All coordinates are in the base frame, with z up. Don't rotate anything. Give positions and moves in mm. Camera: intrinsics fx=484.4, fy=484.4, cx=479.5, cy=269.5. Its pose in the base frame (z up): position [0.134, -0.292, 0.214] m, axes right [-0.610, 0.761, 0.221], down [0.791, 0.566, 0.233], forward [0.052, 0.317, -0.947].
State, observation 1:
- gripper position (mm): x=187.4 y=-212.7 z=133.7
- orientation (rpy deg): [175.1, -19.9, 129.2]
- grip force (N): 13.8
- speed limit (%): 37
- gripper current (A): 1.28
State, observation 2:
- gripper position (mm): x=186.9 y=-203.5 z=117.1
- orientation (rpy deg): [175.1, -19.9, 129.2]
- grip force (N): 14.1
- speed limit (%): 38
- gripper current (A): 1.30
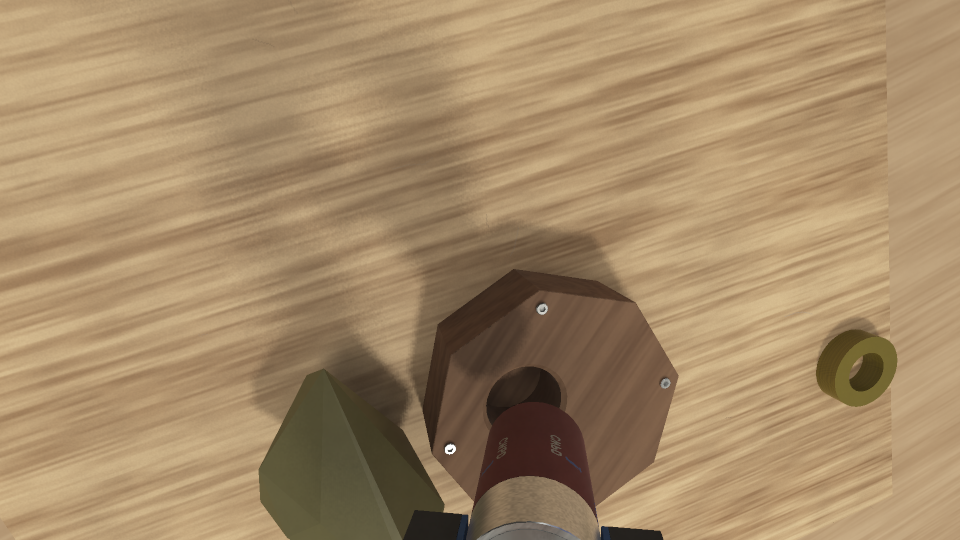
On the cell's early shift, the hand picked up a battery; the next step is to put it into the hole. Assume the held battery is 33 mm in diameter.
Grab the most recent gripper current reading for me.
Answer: 1.30 A
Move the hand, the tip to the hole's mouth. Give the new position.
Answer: x=186.3 y=-192.0 z=78.3
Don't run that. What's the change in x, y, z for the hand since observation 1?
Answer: x=-0.5 y=9.2 z=-16.6
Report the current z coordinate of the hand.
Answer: 117.1
